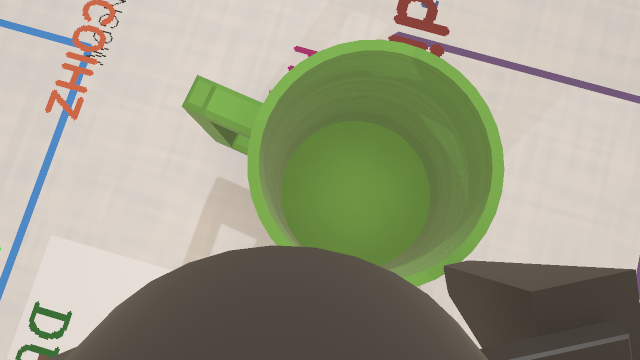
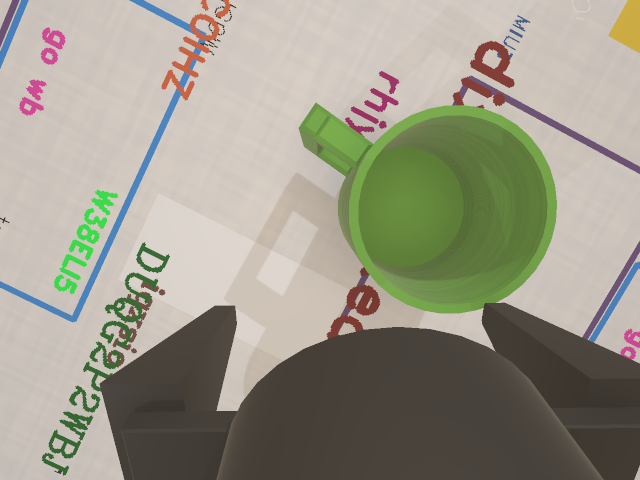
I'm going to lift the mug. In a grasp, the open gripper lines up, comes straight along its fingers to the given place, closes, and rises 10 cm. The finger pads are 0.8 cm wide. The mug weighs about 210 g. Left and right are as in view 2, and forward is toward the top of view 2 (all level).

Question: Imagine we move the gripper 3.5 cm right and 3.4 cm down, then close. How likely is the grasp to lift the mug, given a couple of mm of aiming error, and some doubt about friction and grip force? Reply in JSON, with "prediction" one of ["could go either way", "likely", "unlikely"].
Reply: {"prediction": "unlikely"}

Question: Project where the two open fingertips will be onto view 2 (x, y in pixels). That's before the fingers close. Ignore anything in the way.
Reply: [326, 292] and [527, 290]

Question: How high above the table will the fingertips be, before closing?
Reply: 5.4 cm

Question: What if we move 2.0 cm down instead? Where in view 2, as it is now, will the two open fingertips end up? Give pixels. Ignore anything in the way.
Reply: [246, 300] and [463, 298]

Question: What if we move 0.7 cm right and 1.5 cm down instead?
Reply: [259, 303] and [483, 301]

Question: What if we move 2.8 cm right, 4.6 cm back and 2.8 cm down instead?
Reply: [311, 393] and [513, 391]

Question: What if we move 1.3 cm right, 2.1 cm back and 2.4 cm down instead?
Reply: [278, 344] and [488, 342]
